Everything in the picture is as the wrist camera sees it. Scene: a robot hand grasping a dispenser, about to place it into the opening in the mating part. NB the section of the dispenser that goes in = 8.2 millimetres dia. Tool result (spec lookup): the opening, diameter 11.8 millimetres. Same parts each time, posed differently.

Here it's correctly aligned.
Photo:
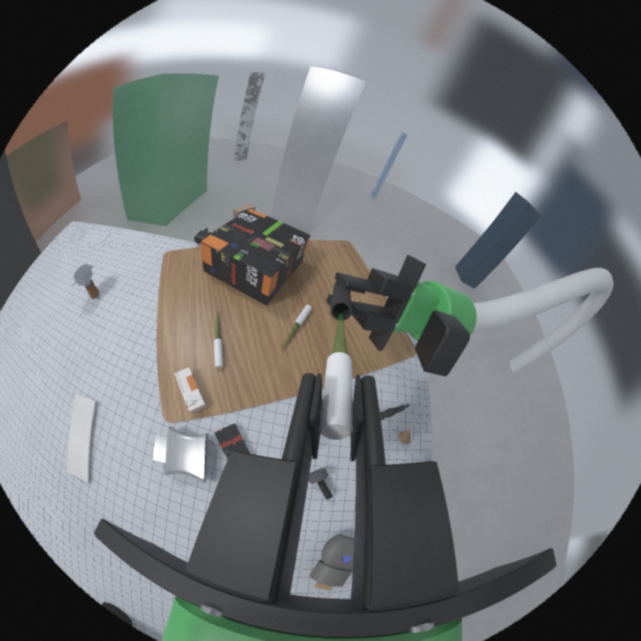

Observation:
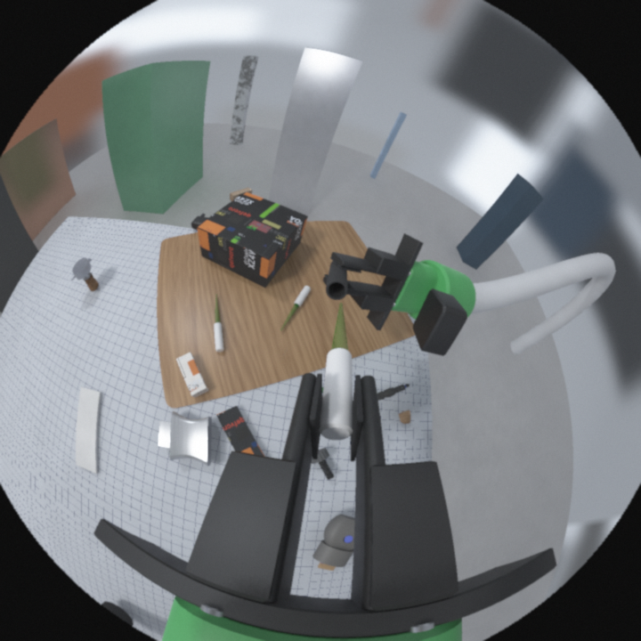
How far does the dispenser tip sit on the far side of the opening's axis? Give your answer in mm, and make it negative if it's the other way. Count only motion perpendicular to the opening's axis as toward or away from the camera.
4
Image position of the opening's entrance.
(336, 290)
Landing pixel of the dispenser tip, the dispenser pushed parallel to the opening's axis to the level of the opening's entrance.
(341, 296)
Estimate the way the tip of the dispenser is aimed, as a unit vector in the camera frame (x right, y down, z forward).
[0.09, -0.53, 0.84]

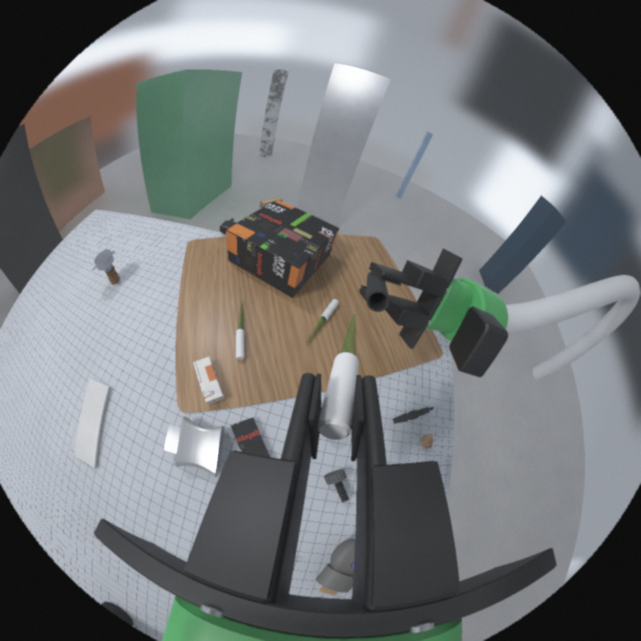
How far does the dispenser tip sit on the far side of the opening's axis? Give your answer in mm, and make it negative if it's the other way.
10
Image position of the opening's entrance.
(378, 301)
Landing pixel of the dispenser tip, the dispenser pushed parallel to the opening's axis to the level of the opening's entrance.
(354, 314)
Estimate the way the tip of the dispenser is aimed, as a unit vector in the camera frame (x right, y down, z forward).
[0.20, -0.44, 0.88]

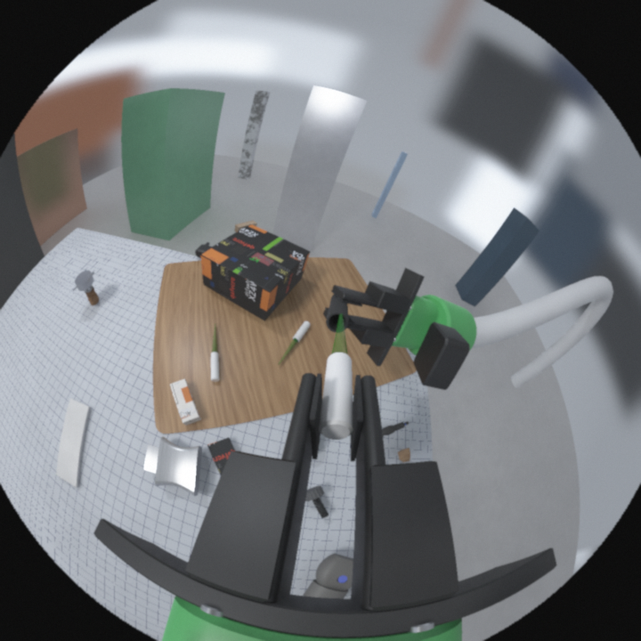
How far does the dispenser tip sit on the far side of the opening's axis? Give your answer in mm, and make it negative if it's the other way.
-6
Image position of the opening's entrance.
(337, 322)
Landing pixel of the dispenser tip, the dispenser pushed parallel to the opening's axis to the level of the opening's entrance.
(341, 314)
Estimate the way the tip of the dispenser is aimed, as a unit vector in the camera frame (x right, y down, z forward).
[0.10, -0.44, 0.89]

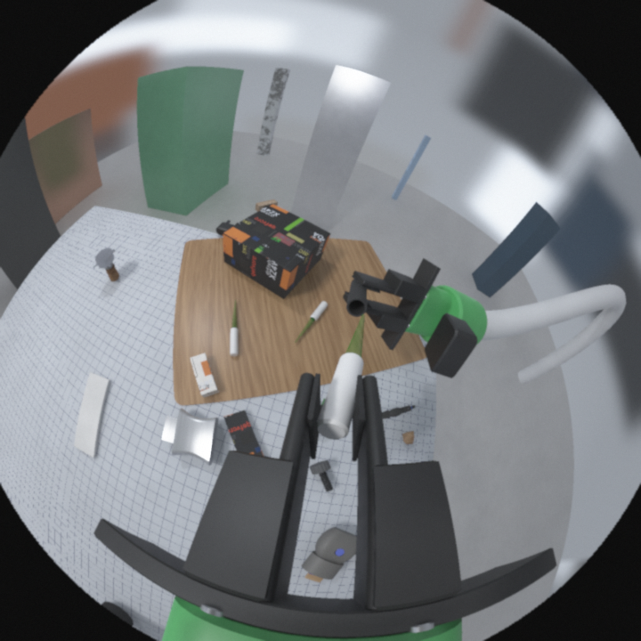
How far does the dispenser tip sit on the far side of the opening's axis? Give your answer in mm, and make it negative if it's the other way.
-1
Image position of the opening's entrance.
(356, 307)
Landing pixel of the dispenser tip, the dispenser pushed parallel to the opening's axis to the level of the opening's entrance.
(363, 306)
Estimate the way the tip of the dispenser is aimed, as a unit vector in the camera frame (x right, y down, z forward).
[0.27, -0.43, 0.86]

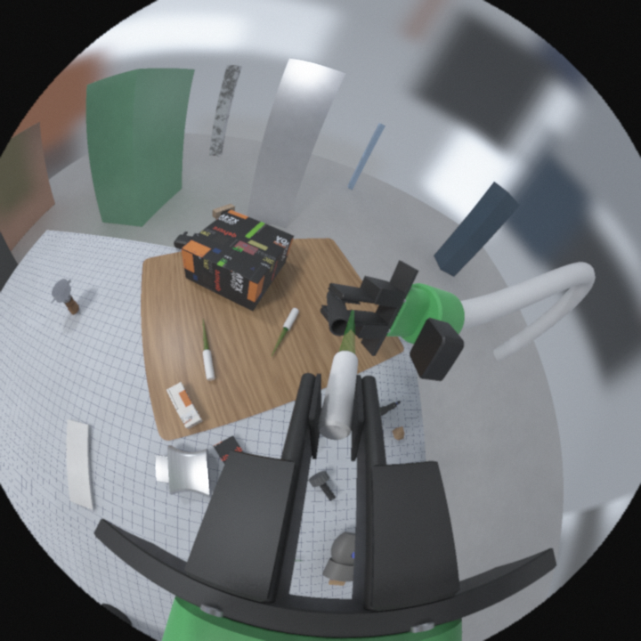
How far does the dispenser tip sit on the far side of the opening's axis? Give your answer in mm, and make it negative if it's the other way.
-10
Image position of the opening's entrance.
(340, 327)
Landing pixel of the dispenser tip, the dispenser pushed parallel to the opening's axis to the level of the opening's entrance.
(352, 310)
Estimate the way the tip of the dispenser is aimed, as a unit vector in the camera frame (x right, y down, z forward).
[0.19, -0.47, 0.86]

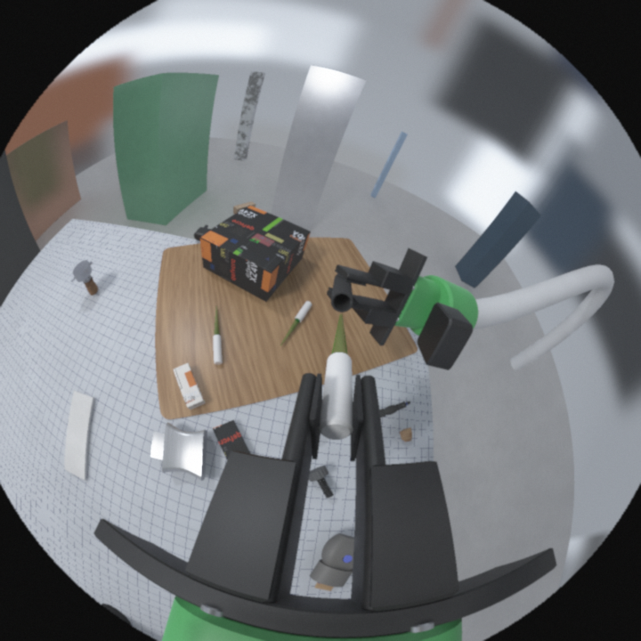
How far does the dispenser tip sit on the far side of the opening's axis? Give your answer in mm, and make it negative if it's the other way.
6
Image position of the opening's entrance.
(342, 302)
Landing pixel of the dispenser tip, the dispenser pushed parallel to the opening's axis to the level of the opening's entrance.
(341, 311)
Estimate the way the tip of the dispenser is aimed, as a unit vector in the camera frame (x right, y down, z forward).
[0.10, -0.44, 0.89]
